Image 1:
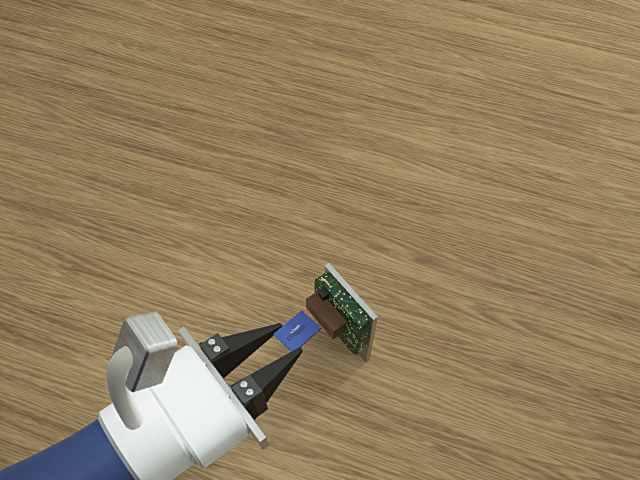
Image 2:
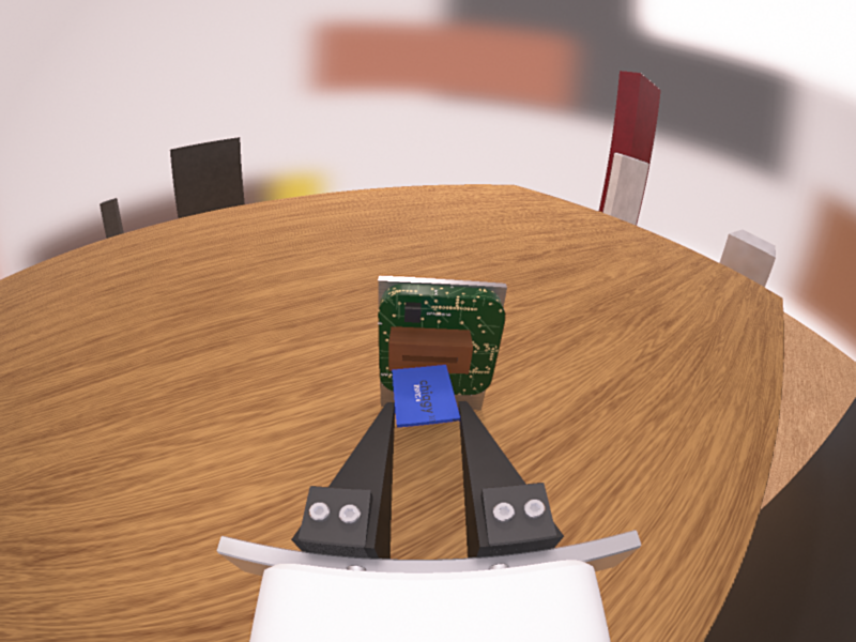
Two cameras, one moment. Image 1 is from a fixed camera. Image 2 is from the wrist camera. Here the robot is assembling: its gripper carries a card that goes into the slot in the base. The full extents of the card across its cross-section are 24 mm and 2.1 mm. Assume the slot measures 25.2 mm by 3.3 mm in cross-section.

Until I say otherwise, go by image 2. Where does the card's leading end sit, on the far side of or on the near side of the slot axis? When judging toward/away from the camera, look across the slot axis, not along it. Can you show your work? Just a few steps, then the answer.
Image 2: leading end at (419, 368), slot at (430, 359)
Image 1: leading end at (311, 319), slot at (319, 319)
Let g be the gap along the axis, d the offset away from image 2's camera, and s the offset to the right in image 2
s ≈ -4.9 mm
In image 2 it looks 4.2 mm out along the axis: 0.61 g + 0.79 d + 0.02 s = 4.2
In image 1 it looks 5.4 mm out along the axis: 0.96 g + 0.26 d - 0.12 s = 5.4
Solving: g = 4.5 mm, d = 2.0 mm
So: far side
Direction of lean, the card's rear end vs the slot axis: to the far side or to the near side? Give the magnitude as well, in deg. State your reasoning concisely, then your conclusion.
If it were straight, the card would be seen about 40° from end-on
It's seen about 41° from end-on
Its rear end leans 41 - 40 = 1° to the far side, so its leading end points to the near side
So: far side, 1 deg
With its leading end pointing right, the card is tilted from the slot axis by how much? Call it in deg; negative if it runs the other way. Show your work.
Leading end at (419, 368)
30 mm back along its center line: (427, 419)
If it were straight, that would be at (418, 418)
The difference has a component of 9.4 px right
At about 2.64 px/mm, that's 9.4 / 2.64 = 3.6 mm
Its rear end leans asin(3.6 / 30) = 7° that way, so its leading end points left
So: -7
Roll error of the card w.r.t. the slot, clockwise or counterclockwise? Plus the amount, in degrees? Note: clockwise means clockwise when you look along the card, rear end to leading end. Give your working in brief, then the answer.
Across its leading end, its midline runs from (392, 371) to (445, 366)
Matched to the slot, that would run from (392, 369) to (445, 367)
So it's rolled about 5° counterclockwise
So: counterclockwise, 5 deg
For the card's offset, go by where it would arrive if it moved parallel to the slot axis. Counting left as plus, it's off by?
4.9 mm
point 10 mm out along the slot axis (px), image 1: (309, 325)
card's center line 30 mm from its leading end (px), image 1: (285, 342)
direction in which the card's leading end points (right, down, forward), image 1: [0.71, -0.59, 0.39]
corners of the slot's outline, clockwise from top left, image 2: (402, 355), (458, 357), (457, 363), (402, 360)
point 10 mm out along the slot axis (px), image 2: (430, 373)
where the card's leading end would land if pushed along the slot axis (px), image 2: (419, 362)
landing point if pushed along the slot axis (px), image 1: (315, 316)
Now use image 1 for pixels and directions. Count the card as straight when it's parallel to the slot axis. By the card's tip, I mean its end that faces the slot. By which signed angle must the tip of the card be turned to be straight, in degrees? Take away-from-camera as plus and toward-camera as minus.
-2°
